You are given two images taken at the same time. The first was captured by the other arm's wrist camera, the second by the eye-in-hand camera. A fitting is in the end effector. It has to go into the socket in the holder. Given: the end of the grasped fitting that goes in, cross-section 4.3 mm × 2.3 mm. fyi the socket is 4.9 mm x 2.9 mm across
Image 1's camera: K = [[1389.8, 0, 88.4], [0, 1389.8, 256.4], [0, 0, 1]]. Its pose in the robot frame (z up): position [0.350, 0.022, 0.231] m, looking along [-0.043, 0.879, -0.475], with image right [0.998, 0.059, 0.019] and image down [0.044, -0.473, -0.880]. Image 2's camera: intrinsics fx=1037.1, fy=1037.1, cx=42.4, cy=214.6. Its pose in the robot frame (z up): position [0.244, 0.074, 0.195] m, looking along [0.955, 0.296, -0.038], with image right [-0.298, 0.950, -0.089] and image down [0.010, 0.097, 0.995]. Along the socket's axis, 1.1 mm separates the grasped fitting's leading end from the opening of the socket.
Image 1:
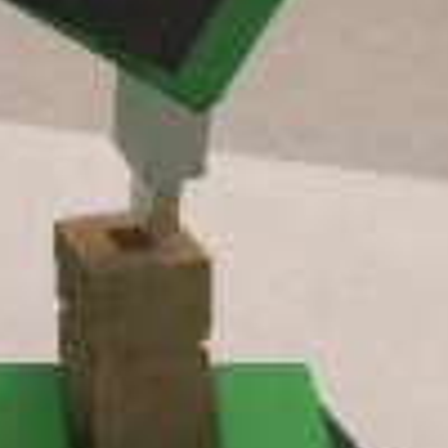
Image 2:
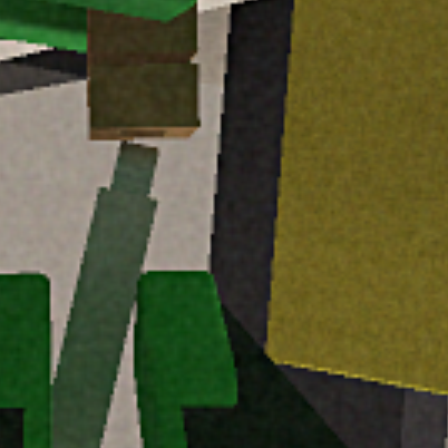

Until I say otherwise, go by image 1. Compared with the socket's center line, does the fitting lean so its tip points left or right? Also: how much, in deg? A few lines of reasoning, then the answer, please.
Tip at x=153, y=222
10 mm back along its center line: x=161, y=109
If it were straight, that would be at x=151, y=96
The difference has a component of 9.9 px right
At about 13.69 px/mm, that's 9.9 / 13.69 = 0.7 mm
Its rear end leans asin(0.7 / 10) = 4° that way, so its tip points left
Final answer: left, 4 degrees
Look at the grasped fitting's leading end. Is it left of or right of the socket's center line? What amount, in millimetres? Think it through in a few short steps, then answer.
Tip at x=153, y=222, socket at x=129, y=238
Gap along the axis ≈ 1.1 mm
Pushed straight in, it lands at x=153, y=235
Its miss has a component of 23.9 px right
Scale that way ≈ 13.02 px/mm
Offset = 23.9 / 13.02 = 1.8 mm
Final answer: right, 1.8 mm
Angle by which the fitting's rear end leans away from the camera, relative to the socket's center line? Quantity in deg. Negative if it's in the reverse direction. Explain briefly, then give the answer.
If it were straight, the fitting would be seen about 68° from end-on
It's seen about 55° from end-on
Its rear end leans 68 - 55 = 13° closer to the camera, so its tip points farther from the camera
Final answer: -13
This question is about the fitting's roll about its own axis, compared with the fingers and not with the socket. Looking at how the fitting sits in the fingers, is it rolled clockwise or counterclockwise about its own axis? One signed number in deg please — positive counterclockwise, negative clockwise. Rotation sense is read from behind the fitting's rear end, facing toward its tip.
+4
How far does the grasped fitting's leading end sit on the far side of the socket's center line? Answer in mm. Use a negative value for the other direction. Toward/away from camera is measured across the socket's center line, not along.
+0.5
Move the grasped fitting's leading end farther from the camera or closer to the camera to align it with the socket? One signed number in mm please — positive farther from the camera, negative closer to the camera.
-0.5
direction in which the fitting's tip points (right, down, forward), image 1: [-0.03, 0.80, 0.60]
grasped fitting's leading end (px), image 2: x=140, y=145
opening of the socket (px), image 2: x=141, y=133
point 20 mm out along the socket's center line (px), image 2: x=145, y=317
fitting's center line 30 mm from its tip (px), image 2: x=78, y=411
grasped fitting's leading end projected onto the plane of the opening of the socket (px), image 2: x=140, y=136
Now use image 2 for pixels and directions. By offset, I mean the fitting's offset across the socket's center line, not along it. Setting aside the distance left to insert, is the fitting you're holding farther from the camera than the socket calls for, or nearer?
Farther
